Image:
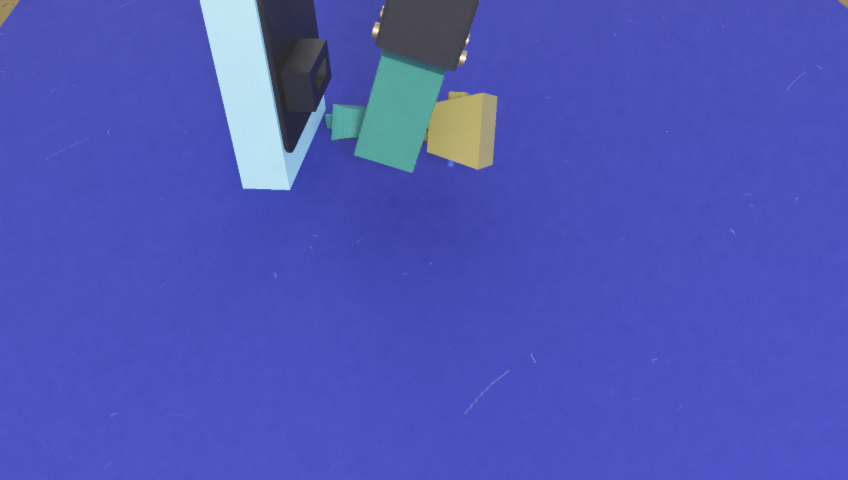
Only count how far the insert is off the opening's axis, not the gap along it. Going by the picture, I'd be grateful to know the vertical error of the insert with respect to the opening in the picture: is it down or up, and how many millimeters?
Down, 16.6 mm

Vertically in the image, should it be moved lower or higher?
Higher

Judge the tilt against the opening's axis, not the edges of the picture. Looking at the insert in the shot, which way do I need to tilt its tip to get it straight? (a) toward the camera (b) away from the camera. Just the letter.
a

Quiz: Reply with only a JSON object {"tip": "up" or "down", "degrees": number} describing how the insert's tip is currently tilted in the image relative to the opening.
{"tip": "up", "degrees": 2.0}

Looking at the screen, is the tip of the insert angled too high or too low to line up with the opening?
Too high

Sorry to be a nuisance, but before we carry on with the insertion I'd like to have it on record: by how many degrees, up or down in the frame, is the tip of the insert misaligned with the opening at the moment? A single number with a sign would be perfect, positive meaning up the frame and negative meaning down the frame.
+2.0°

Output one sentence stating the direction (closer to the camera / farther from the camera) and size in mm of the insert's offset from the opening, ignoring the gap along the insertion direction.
The insert is 18.4 mm closer to the camera.

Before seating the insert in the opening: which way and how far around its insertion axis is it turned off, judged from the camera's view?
clockwise 30.9°

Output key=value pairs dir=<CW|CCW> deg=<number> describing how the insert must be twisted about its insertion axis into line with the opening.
dir=CCW deg=30.9
